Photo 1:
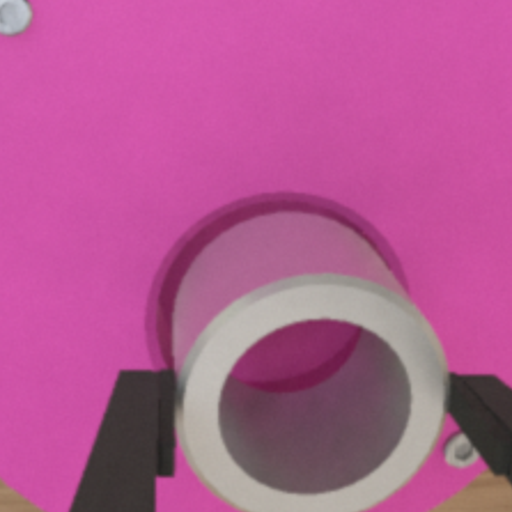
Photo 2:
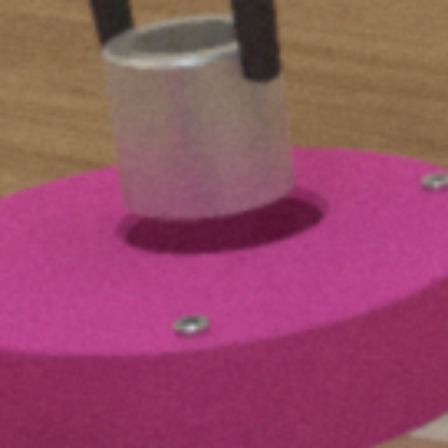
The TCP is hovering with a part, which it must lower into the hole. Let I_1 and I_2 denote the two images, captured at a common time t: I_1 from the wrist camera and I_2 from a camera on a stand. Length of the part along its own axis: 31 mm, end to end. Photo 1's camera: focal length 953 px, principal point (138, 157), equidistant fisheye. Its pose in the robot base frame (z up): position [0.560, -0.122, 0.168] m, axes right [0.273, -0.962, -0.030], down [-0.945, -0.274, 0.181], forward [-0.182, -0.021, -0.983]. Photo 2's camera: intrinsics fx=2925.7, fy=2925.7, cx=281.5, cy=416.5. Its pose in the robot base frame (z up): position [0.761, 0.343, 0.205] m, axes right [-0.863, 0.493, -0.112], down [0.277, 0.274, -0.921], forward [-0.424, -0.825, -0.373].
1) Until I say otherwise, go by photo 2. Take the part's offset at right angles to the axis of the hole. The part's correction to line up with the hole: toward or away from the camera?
Away
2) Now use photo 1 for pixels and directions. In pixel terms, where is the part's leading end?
(286, 321)
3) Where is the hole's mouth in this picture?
(279, 323)
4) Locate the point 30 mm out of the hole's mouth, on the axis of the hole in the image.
(305, 403)
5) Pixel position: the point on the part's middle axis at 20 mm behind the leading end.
(303, 374)
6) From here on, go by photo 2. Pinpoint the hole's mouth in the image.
(222, 218)
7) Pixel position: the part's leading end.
(208, 190)
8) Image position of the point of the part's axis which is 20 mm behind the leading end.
(196, 92)
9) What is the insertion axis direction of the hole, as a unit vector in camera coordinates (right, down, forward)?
[0.11, 0.92, 0.37]
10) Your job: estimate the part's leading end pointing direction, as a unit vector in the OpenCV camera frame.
[0.11, 0.92, 0.37]
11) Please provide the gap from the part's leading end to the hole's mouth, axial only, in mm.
7
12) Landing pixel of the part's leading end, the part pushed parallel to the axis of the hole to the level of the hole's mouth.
(212, 222)
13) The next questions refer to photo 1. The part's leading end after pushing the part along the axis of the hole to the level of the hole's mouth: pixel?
(281, 307)
